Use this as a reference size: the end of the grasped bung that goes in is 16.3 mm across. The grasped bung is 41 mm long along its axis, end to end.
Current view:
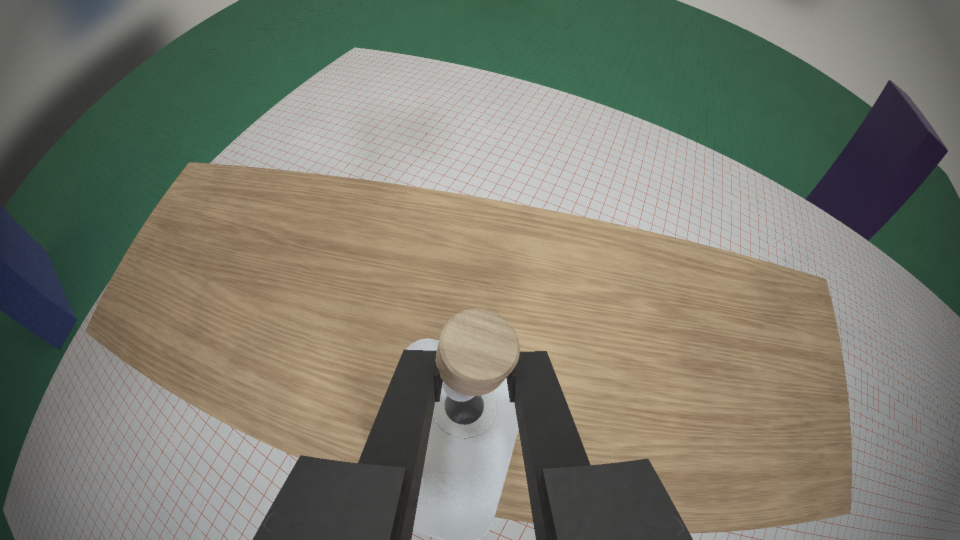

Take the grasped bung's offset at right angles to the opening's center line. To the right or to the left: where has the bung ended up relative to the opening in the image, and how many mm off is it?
To the left, 0.7 mm
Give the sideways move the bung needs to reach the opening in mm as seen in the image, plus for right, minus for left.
+0.7 mm
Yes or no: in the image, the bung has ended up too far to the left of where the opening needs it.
Yes
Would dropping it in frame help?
Yes
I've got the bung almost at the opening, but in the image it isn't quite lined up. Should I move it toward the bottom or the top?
bottom
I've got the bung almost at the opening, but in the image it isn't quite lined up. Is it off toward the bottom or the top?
top
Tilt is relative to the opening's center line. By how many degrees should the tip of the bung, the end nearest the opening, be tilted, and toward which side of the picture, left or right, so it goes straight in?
9.5° to the right
